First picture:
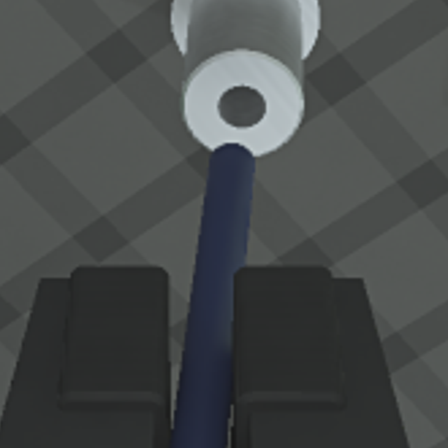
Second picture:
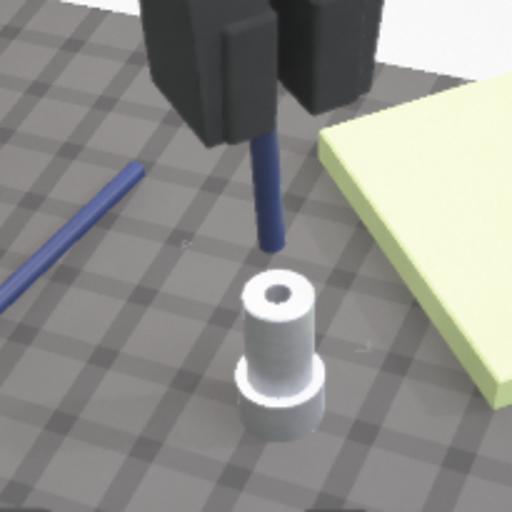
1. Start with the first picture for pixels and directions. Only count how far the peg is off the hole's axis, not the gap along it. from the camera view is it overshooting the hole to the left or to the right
to the left
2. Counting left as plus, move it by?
-0.8 mm
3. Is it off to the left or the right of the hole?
left
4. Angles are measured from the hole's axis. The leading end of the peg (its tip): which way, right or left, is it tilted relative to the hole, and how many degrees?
Right, 2°
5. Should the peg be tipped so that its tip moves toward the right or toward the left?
Its tip should move toward the left.
